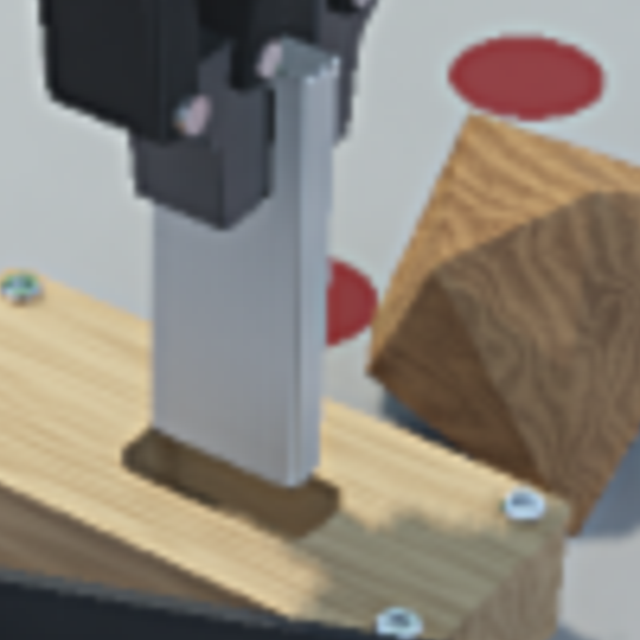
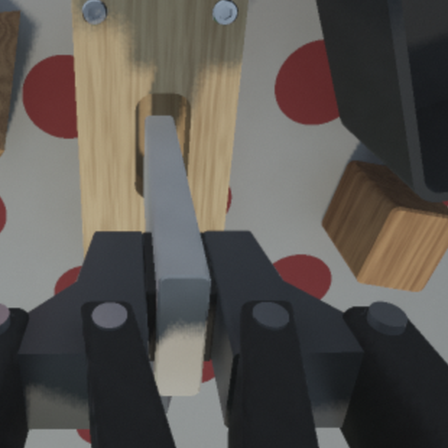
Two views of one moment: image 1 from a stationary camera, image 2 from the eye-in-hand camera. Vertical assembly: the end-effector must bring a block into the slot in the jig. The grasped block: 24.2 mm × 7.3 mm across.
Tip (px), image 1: [234, 445]
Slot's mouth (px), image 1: [231, 478]
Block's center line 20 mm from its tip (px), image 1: [237, 324]
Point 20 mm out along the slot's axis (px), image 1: [234, 358]
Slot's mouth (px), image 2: [162, 149]
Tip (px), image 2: [158, 158]
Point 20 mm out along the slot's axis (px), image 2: [167, 184]
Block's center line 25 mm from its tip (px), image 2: [164, 207]
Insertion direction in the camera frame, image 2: [-0.01, -0.45, 0.89]
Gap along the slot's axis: 4.4 mm
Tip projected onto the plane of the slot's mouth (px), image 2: [157, 151]
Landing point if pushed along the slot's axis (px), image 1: [233, 471]
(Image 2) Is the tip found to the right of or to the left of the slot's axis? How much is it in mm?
1.4 mm left
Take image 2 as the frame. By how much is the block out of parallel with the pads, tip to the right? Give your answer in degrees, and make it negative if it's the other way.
0
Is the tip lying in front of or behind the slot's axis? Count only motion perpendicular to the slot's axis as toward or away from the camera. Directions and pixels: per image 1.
Behind
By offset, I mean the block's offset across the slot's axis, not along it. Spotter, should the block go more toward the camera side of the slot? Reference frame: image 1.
Yes
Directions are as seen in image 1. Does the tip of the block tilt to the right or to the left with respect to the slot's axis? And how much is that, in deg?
0 degrees
